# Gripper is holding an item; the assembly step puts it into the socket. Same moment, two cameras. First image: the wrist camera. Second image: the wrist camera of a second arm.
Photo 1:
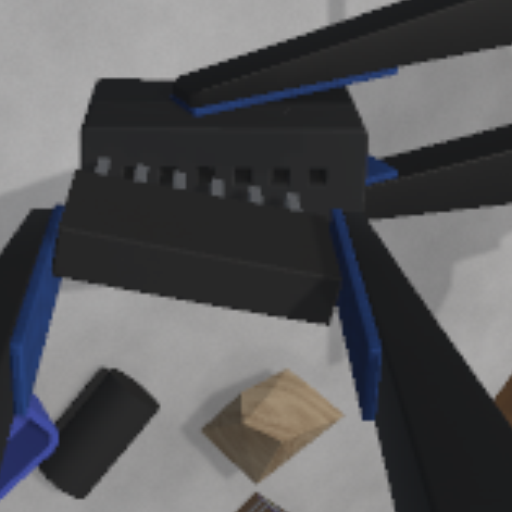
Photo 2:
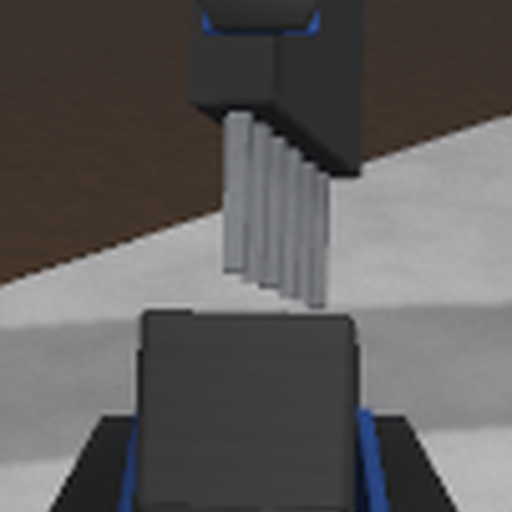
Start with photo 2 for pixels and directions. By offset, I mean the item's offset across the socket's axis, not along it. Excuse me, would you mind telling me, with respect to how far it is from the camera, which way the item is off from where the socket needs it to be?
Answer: Too far from the camera
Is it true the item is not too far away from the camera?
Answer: No
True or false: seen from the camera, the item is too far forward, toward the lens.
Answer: False
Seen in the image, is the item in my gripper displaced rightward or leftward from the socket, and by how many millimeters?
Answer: Rightward, 0.9 mm
